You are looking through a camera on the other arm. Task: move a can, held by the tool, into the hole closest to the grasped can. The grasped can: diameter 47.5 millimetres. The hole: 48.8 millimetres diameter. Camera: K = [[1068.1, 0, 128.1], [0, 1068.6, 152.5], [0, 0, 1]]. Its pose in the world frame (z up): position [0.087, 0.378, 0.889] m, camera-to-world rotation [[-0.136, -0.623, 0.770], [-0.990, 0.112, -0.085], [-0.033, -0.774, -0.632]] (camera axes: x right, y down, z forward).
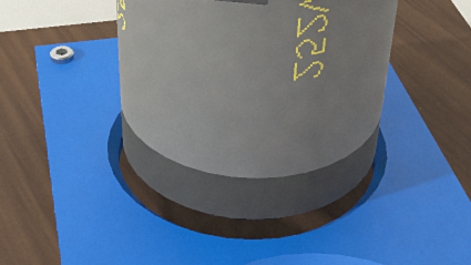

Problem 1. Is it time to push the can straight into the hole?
Yes. It's lined up and straight, so guide it straight in.
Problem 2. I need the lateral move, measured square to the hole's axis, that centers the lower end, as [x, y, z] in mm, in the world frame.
[0.0, 0.4, 0.0]
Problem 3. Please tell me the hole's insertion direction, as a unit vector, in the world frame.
[0.00, 0.00, -1.00]
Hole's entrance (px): [245, 143]
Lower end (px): [247, 142]
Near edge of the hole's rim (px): [241, 231]
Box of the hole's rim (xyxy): [117, 70, 375, 231]
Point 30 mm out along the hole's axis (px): [251, 7]
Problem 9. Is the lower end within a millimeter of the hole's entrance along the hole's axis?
Yes
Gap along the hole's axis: 0 mm
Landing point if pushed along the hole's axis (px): [247, 142]
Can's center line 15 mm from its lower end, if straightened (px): [250, 77]
